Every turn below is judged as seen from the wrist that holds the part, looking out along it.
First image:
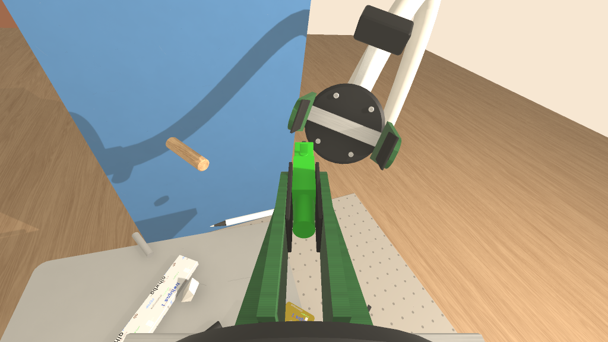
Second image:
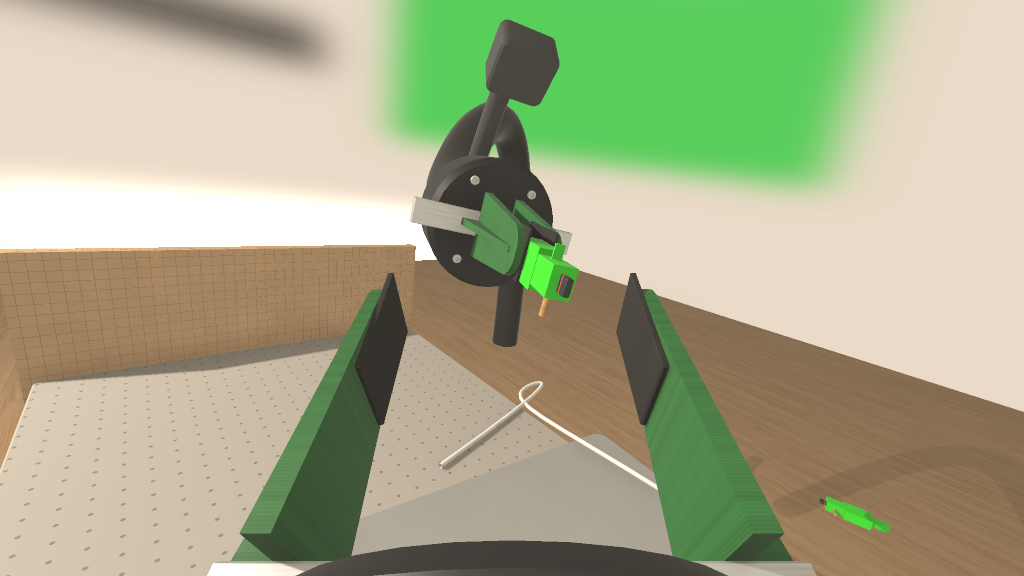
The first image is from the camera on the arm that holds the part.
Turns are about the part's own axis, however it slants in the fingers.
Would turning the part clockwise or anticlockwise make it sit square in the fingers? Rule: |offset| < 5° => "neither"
neither
